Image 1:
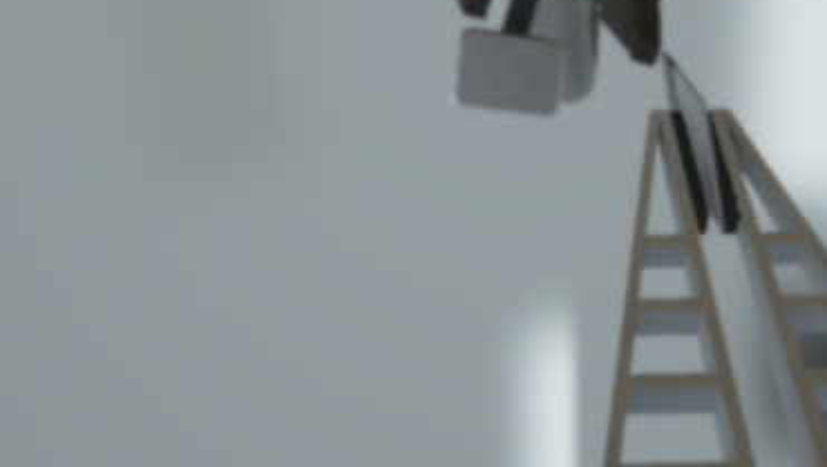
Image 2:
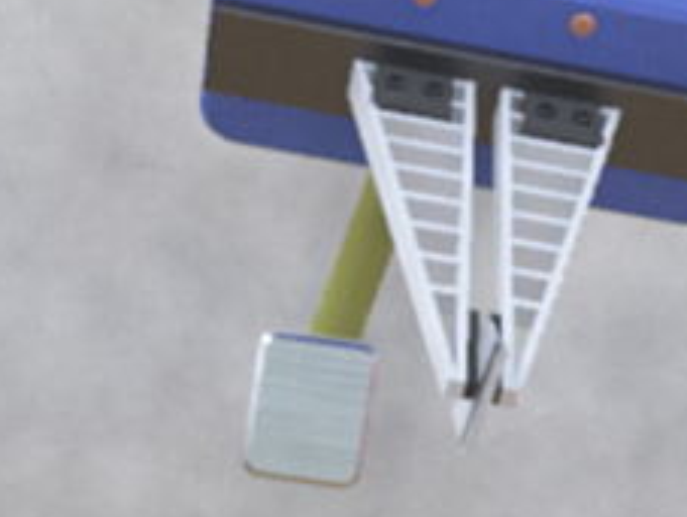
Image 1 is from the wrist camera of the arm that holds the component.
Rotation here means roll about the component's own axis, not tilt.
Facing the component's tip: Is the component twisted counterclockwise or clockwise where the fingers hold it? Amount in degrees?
9° clockwise

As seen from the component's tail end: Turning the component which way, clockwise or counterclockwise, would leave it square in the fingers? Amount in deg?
9° clockwise
